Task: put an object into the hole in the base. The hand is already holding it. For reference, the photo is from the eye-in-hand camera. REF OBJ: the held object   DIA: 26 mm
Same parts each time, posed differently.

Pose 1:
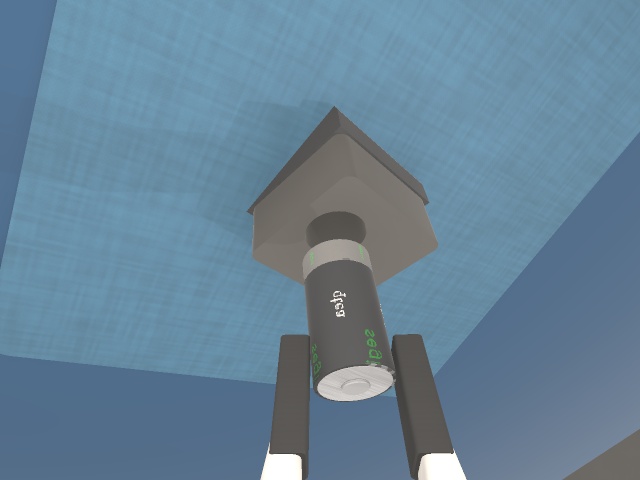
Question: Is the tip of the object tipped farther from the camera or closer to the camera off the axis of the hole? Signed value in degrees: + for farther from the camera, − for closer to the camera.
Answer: 0
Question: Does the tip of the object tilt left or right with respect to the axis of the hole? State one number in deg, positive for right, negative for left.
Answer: -1
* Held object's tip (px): (335, 261)

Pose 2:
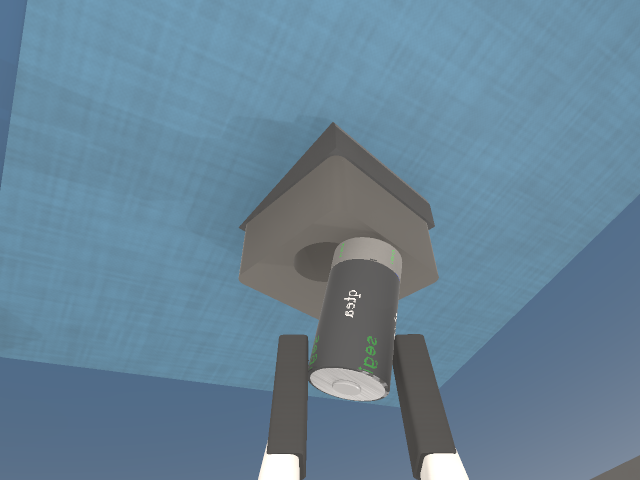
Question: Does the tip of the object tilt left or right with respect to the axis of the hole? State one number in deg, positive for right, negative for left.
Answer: +12
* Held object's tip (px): (367, 258)

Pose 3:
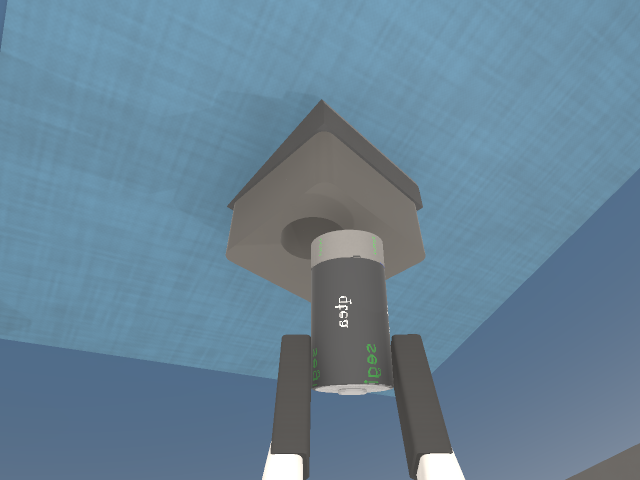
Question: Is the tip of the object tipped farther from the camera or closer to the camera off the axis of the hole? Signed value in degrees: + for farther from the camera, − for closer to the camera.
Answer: -15
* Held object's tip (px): (346, 244)

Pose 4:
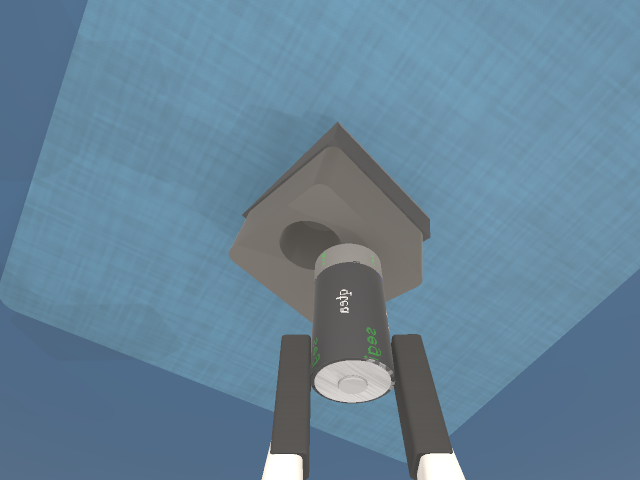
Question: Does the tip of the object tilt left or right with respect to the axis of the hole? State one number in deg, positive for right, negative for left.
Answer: -9
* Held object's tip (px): (347, 267)

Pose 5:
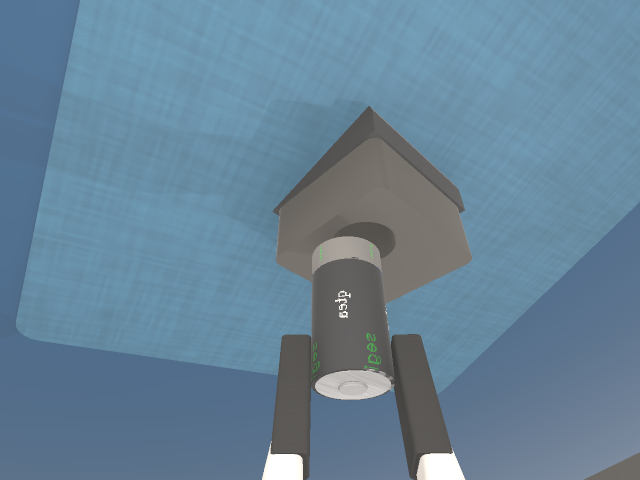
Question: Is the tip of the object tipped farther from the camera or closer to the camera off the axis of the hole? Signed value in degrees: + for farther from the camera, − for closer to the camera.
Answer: 0
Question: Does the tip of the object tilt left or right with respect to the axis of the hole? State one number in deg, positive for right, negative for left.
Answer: 0
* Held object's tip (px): (345, 257)

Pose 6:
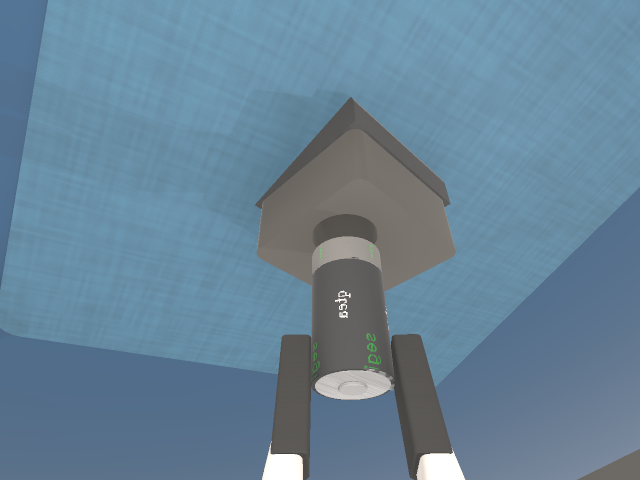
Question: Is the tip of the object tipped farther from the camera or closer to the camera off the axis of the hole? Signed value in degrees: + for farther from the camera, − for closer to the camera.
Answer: 0
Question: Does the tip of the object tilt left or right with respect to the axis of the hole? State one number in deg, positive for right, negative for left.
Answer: 0
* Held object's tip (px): (345, 257)

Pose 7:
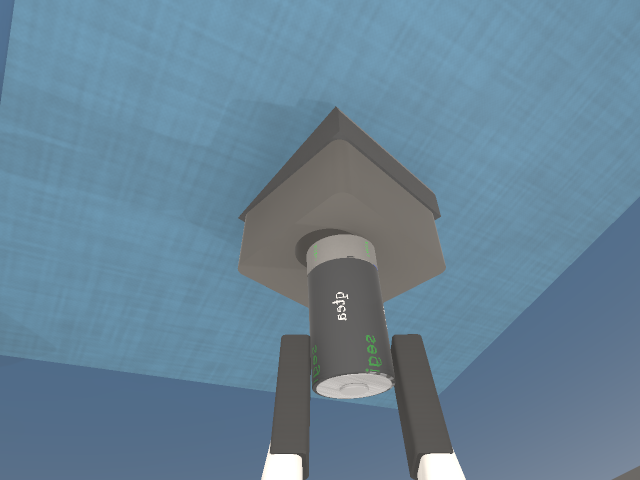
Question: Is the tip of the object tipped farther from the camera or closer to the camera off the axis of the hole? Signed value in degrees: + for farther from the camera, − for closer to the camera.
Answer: -5
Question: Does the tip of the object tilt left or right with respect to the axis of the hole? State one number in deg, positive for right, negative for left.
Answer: -3
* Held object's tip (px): (340, 254)

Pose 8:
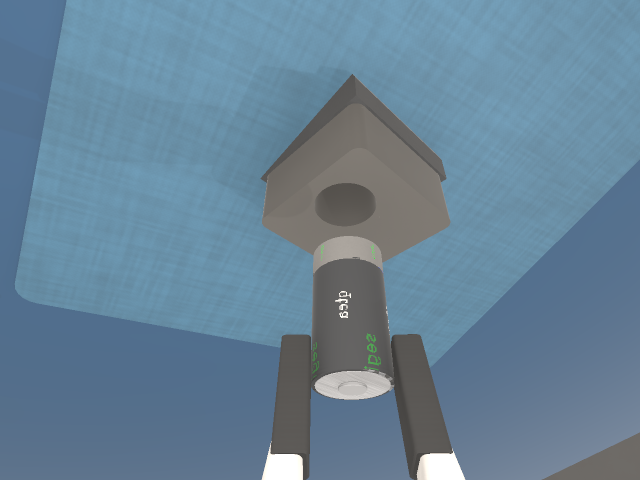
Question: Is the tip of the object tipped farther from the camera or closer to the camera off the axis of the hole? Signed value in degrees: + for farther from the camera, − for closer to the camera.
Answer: 0
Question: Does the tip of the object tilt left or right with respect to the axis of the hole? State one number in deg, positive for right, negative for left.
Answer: 0
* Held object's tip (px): (347, 256)
